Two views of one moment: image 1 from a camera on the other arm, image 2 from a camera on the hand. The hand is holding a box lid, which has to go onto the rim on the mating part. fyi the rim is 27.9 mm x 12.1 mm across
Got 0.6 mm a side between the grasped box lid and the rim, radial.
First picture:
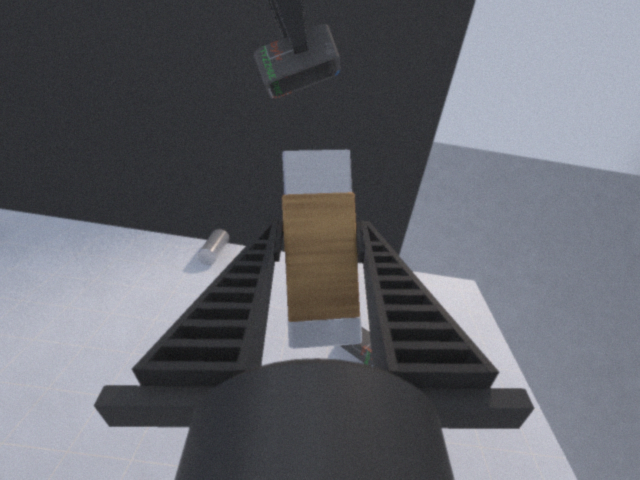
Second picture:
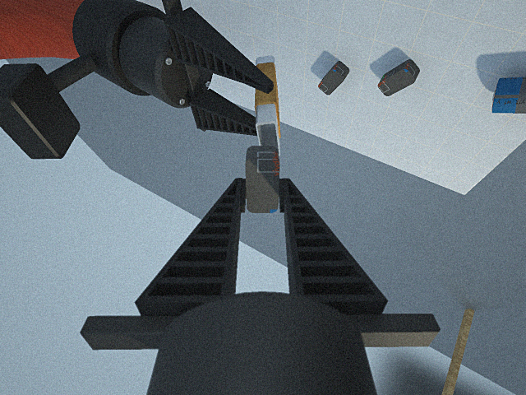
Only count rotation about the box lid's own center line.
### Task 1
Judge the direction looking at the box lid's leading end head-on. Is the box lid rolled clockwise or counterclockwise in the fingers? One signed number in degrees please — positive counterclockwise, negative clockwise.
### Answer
0
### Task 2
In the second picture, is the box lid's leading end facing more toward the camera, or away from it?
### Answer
away
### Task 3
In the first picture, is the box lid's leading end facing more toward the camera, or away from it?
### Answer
toward
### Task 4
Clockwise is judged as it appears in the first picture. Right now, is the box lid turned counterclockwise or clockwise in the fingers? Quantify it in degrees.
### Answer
0 deg
